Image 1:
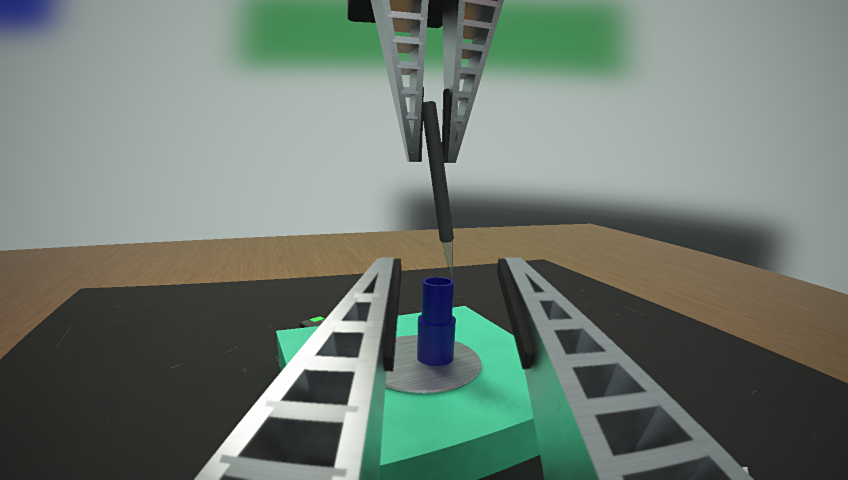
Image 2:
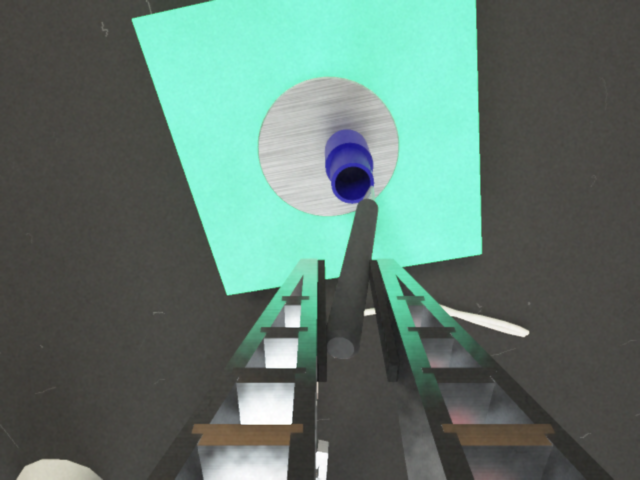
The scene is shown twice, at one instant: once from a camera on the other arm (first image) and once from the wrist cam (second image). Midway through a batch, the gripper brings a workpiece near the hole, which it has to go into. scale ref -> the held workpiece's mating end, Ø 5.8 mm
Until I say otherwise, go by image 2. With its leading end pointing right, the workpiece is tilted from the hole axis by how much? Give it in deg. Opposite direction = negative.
10
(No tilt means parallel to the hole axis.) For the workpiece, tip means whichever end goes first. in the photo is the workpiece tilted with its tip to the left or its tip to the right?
right
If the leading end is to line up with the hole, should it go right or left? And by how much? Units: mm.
left, 6.6 mm
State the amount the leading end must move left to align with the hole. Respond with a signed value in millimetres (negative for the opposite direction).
6.6
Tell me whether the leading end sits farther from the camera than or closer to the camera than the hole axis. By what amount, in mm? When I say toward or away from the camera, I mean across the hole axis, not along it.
farther, 2.6 mm
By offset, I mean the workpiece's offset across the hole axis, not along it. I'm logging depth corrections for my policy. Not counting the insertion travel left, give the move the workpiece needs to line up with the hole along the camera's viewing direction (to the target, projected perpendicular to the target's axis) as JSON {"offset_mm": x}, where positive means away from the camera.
{"offset_mm": -2.6}
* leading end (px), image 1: (451, 277)
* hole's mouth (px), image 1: (438, 281)
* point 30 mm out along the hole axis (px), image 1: (440, 223)
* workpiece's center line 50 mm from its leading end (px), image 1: (439, 181)
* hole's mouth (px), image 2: (352, 183)
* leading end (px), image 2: (371, 187)
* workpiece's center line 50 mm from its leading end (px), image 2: (359, 250)
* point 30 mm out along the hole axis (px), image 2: (359, 216)
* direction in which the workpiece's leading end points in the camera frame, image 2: [0.17, -0.45, 0.88]
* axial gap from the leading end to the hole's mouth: 1.7 mm
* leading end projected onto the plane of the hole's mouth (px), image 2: (371, 185)
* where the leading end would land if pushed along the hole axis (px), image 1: (451, 281)
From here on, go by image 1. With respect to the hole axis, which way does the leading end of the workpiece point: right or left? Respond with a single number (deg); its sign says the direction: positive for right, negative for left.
9
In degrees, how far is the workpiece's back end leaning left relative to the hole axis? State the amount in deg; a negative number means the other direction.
9
